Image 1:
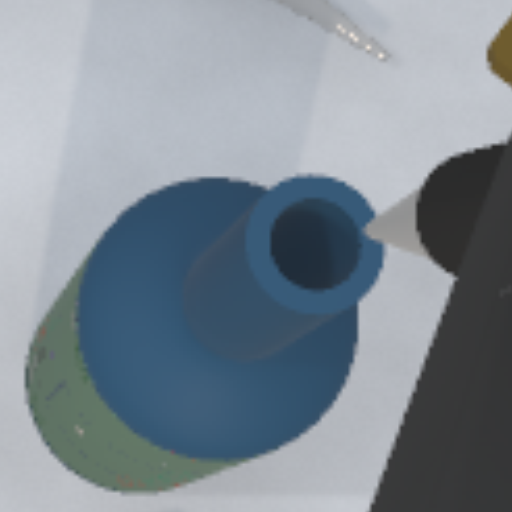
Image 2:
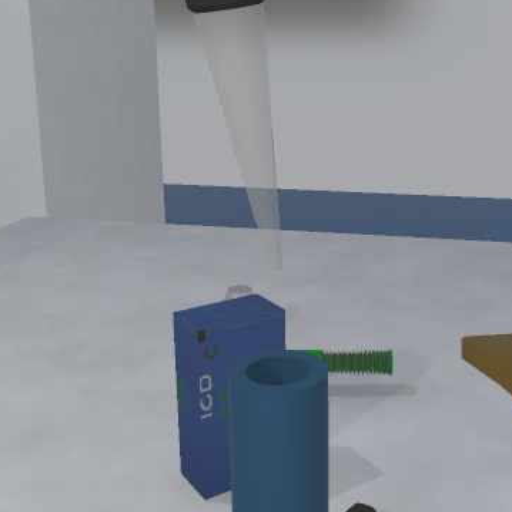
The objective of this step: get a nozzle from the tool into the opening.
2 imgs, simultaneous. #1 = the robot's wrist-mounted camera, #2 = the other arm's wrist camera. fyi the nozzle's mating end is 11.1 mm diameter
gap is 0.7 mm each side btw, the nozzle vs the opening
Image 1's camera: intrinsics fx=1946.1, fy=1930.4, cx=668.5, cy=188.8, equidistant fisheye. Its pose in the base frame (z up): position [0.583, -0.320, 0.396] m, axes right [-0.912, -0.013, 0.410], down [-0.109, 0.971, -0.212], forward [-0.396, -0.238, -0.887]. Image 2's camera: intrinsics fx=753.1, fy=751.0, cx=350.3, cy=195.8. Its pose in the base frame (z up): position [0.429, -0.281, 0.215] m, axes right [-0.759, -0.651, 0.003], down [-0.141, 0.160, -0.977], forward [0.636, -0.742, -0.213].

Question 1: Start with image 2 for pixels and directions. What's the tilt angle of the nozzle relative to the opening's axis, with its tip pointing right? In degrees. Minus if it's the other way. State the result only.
9
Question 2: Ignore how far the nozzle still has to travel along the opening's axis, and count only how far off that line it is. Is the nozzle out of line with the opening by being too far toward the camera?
Yes
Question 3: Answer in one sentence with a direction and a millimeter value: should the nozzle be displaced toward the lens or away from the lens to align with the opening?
It should be displaced 2.9 mm away from the lens.
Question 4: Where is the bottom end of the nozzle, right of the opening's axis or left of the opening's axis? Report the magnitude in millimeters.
0.0 mm
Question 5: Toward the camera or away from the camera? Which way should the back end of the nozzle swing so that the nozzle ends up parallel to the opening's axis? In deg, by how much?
Away, 5 degrees
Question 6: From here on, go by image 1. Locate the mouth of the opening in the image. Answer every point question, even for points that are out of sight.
(315, 244)
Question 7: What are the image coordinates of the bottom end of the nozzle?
(373, 230)
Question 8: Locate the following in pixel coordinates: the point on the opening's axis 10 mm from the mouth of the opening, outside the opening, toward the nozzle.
(334, 229)
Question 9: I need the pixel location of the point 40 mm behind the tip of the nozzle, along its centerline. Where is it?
(460, 218)
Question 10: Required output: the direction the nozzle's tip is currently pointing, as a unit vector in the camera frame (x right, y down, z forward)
[-0.37, 0.05, 0.93]
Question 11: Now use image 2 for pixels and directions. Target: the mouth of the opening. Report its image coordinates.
(278, 370)
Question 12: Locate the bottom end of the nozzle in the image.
(276, 268)
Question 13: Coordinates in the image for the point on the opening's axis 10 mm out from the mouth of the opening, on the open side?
(277, 320)
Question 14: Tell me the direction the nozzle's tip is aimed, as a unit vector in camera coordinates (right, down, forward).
[0.14, 0.94, 0.31]
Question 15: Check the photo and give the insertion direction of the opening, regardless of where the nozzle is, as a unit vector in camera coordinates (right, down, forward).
[0.00, 0.98, 0.21]
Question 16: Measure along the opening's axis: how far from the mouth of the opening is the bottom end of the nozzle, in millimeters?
20.9 mm
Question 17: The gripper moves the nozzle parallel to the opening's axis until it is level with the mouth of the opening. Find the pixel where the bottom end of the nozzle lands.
(278, 377)
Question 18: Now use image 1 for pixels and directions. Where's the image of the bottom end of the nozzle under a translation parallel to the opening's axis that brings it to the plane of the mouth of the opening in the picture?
(330, 260)
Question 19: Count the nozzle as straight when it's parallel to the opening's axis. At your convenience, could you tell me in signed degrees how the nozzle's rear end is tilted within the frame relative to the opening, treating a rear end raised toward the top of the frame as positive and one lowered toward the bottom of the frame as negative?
-10°
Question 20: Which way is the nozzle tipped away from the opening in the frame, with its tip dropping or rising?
rising
